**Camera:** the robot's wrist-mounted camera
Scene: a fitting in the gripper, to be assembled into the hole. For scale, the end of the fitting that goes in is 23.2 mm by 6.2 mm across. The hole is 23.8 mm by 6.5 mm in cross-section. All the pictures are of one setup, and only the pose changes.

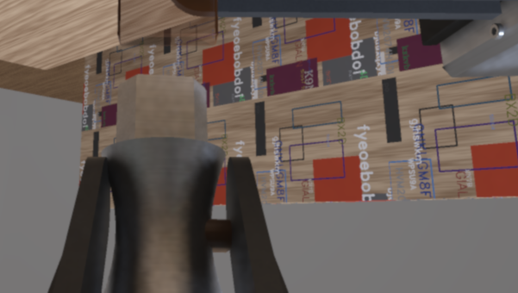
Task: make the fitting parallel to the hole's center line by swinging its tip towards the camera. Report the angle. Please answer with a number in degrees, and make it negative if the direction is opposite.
10
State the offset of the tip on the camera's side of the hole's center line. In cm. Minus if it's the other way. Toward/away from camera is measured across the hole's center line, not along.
0.52
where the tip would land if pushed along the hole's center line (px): [163, 34]
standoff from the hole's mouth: 1.24 cm

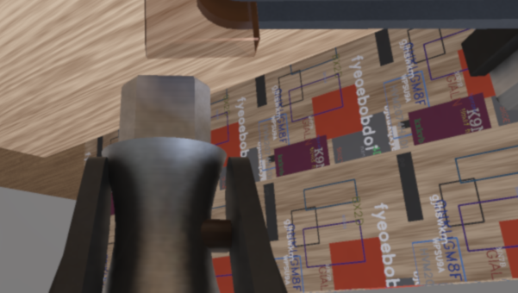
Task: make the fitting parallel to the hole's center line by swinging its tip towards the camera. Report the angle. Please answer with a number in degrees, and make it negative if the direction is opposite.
0
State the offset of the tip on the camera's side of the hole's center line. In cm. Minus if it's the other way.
-1.26
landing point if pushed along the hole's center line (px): [165, 73]
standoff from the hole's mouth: 0.18 cm

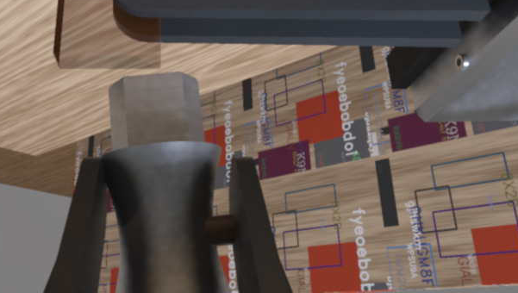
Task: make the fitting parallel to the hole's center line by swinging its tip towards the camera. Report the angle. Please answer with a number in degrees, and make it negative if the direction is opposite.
-5
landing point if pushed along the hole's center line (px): [152, 62]
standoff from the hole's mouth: 0.44 cm
